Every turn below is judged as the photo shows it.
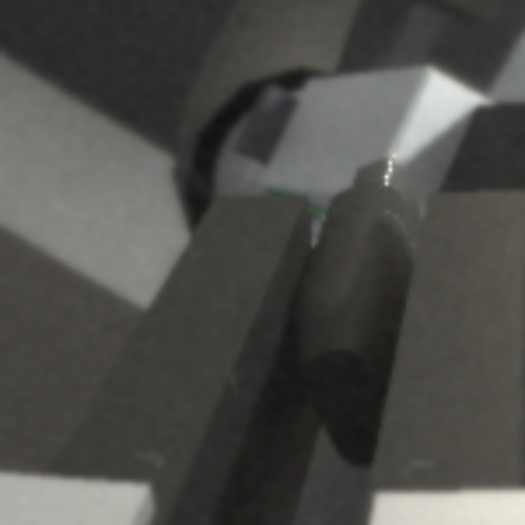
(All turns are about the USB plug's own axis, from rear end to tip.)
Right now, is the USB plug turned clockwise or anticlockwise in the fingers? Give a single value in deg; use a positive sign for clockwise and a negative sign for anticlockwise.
-19
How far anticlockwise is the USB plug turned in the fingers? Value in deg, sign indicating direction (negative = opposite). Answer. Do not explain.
19
